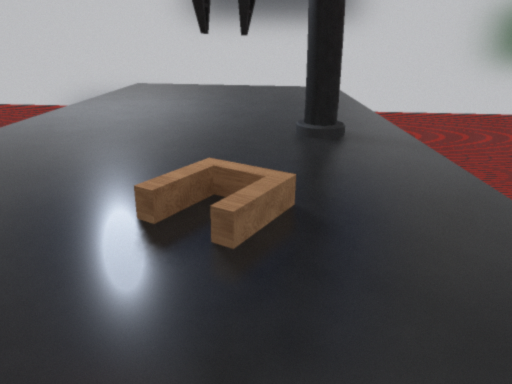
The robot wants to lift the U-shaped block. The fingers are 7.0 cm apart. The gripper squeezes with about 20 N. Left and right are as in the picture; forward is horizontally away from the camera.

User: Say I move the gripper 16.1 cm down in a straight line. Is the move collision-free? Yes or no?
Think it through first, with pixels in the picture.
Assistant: Path of the gripper's tip: [225, 34] to [227, 180]
Height above the table: 16.4 cm to 0.3 cm
After 13.1 cm, a finger hits the U-shaped block at [207, 163].
Answer: No
